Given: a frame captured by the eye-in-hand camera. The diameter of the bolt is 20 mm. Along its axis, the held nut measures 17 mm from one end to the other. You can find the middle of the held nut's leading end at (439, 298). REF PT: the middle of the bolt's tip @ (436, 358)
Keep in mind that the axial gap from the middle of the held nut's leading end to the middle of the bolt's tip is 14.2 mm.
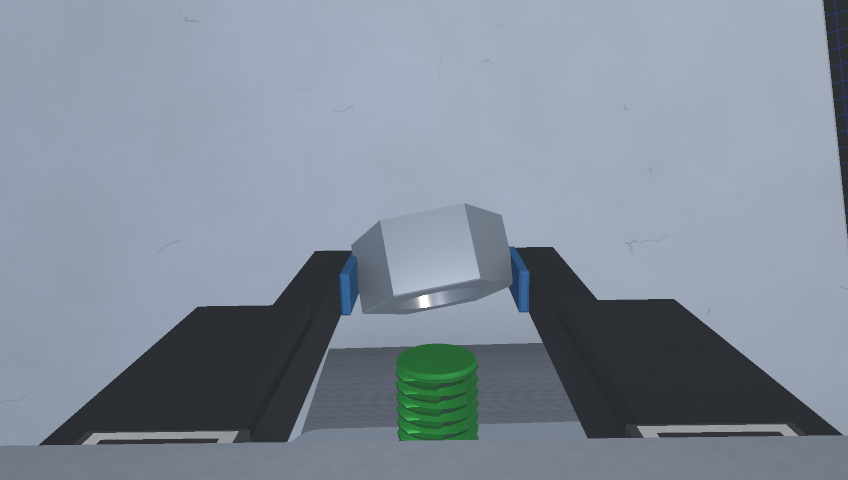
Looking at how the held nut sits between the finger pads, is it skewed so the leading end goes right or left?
Right

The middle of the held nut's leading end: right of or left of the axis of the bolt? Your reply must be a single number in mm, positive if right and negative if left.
1

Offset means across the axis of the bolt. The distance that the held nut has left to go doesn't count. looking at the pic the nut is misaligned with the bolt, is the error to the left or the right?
to the right

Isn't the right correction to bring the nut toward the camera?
Yes

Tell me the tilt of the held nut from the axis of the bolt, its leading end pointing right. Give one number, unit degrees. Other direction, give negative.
10.3

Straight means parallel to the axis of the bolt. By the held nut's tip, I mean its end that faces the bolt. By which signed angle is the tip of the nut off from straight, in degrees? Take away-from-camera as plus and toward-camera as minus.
-26.5°

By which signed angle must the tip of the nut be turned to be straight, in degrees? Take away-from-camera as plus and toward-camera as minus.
+26.5°

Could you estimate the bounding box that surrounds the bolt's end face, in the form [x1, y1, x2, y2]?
[398, 343, 474, 374]

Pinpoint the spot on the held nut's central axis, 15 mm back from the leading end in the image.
(427, 237)

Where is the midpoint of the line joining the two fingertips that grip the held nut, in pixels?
(433, 265)

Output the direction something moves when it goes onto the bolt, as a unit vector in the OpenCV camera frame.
[0.02, 0.98, 0.22]

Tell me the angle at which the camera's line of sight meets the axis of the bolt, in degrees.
66.5 degrees

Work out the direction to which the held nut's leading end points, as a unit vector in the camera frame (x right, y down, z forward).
[0.19, 0.95, -0.24]

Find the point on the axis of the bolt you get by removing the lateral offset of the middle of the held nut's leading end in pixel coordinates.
(435, 300)

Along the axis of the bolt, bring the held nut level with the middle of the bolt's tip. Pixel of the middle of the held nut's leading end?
(440, 355)

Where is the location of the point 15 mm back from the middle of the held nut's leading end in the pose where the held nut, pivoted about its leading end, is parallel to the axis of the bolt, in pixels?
(439, 236)
